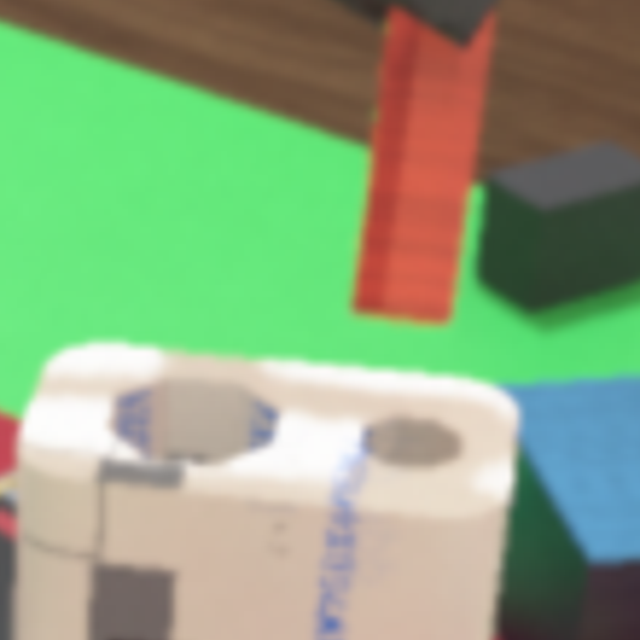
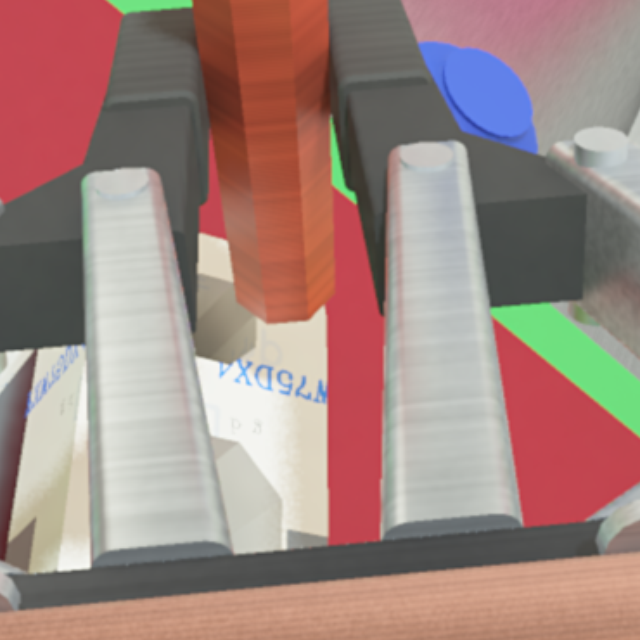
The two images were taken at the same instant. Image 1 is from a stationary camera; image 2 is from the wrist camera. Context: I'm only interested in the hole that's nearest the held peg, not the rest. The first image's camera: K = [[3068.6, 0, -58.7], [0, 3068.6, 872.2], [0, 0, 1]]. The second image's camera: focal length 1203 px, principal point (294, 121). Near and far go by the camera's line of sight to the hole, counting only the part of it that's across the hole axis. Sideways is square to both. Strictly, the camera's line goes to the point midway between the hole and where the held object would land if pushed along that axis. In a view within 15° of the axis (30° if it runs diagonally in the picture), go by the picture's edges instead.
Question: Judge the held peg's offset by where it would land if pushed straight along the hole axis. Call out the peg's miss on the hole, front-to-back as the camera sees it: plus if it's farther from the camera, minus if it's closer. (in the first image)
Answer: -1.7 mm

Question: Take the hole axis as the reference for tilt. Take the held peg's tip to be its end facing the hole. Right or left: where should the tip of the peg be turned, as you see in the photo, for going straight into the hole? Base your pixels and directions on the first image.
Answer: right

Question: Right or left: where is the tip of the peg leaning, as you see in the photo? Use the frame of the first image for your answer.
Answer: left

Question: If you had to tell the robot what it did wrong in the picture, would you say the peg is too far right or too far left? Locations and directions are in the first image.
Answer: I'd say it's too far left.

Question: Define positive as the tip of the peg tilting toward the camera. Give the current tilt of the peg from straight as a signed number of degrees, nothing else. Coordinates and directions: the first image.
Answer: 31

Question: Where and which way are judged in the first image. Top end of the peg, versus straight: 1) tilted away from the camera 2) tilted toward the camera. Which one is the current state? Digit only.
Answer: 1

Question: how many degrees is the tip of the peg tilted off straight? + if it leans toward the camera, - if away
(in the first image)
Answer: +31°
